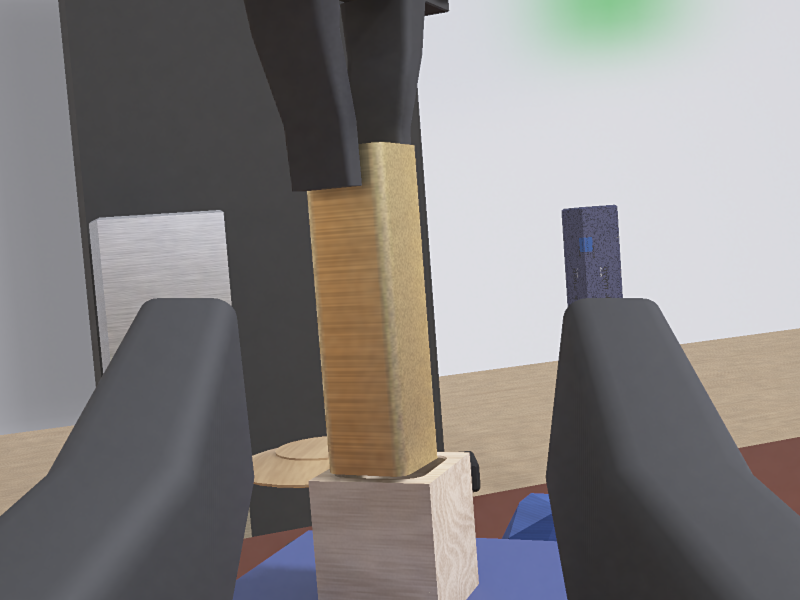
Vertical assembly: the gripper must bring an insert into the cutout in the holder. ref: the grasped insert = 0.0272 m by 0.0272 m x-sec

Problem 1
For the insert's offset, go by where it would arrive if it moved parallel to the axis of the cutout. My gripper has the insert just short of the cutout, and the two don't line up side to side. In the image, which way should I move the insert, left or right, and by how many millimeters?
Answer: Right, 2 mm
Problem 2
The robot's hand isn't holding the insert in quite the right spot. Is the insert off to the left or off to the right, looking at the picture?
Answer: It's off to the left.
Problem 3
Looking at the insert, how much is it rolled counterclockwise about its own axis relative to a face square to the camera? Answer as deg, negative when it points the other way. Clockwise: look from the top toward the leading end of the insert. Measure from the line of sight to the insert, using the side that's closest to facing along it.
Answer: -28
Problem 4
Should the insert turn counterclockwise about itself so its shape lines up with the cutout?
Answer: yes
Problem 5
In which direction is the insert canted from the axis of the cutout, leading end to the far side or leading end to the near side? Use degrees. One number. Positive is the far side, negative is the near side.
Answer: 0
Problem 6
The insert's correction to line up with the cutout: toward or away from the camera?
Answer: Away
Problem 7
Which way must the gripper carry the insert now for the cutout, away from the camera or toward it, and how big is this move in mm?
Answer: Away from the camera, 5 mm.
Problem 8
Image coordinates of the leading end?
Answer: (384, 464)
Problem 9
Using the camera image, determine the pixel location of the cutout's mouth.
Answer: (391, 466)
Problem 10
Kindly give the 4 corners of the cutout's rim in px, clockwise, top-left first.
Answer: (330, 477), (367, 454), (449, 455), (419, 478)
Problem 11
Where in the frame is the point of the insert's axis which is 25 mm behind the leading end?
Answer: (378, 385)
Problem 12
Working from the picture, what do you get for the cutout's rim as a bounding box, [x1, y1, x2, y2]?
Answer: [330, 454, 449, 478]
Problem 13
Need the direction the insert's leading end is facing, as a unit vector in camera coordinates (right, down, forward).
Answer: [0.08, 0.99, 0.07]
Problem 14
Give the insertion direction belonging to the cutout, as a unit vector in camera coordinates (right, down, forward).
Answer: [0.08, 0.99, 0.07]
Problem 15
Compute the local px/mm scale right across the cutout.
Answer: 3.2
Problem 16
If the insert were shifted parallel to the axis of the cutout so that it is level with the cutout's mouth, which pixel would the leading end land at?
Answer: (384, 470)
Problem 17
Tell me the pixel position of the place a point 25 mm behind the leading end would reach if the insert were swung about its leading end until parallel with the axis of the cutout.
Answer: (378, 385)
